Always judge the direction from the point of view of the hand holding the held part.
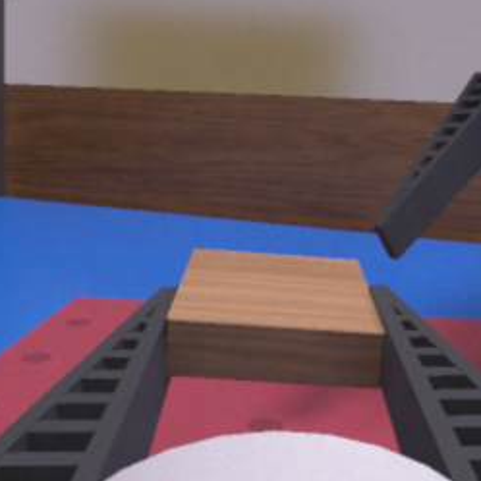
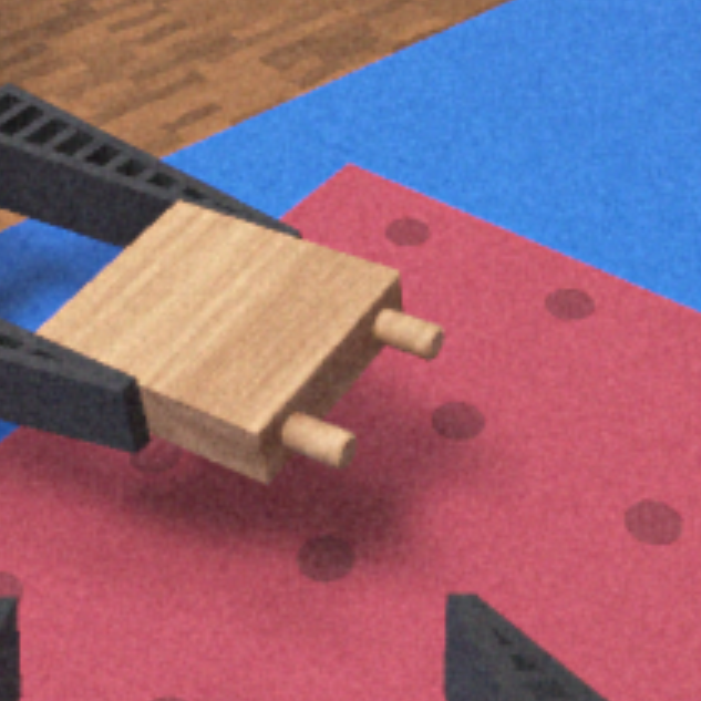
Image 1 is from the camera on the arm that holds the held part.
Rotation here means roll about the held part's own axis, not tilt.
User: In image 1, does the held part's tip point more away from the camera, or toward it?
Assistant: Away
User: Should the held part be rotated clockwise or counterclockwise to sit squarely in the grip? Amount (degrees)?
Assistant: Counterclockwise, 5°
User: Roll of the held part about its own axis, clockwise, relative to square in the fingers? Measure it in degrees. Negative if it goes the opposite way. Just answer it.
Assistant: 5
